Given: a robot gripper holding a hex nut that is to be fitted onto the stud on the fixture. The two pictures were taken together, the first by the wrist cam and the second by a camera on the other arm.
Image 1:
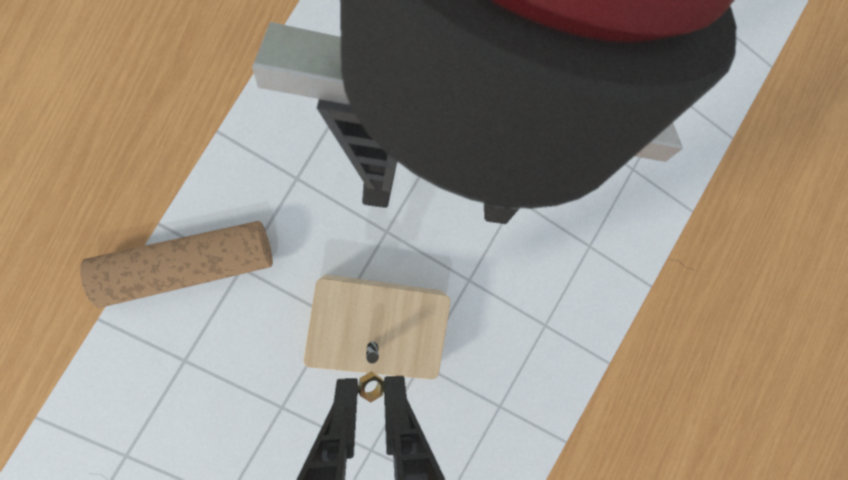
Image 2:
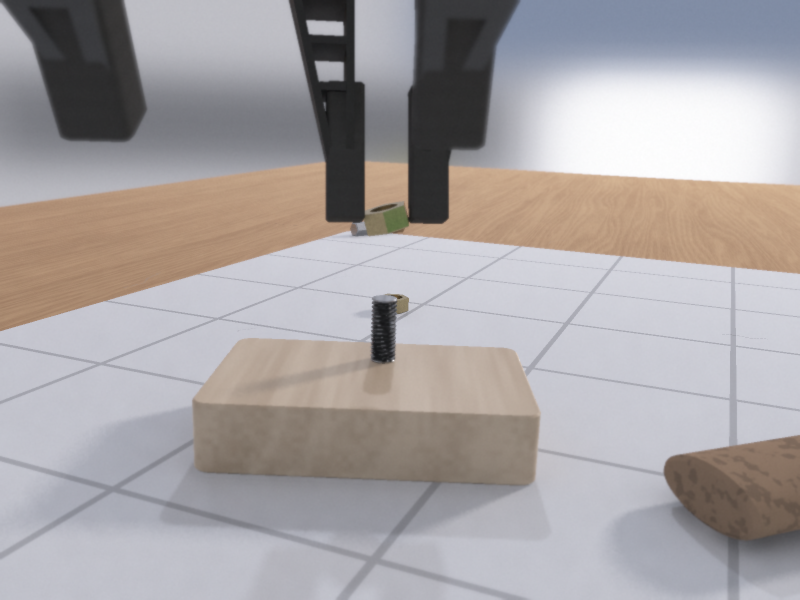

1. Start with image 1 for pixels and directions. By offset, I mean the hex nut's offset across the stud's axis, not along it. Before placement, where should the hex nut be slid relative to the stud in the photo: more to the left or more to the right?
It should be slid more to the right.

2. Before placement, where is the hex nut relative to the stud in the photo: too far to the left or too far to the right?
It's too far to the left.

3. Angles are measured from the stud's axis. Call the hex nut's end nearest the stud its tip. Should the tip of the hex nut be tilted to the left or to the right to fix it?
The tip should be tilted to the right.

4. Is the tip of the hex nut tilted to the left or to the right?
The tip is tilted to the left.

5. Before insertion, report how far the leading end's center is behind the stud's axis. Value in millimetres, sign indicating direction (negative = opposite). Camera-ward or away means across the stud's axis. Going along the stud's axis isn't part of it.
5.4

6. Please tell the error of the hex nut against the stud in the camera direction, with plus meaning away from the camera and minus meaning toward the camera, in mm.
+5.4 mm
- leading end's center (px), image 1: (369, 384)
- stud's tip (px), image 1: (372, 357)
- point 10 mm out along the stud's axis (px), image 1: (372, 366)
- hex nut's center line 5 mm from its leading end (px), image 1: (372, 389)
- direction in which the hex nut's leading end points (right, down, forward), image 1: [-0.42, -0.03, 0.91]
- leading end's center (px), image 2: (389, 229)
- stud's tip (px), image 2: (384, 297)
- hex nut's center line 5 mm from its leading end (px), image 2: (383, 208)
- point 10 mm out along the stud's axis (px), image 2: (385, 254)
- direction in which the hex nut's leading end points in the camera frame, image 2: [0.24, 0.93, 0.27]
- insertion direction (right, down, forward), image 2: [-0.03, 0.97, 0.24]
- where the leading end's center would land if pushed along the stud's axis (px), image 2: (387, 292)
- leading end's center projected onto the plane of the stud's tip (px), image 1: (369, 369)
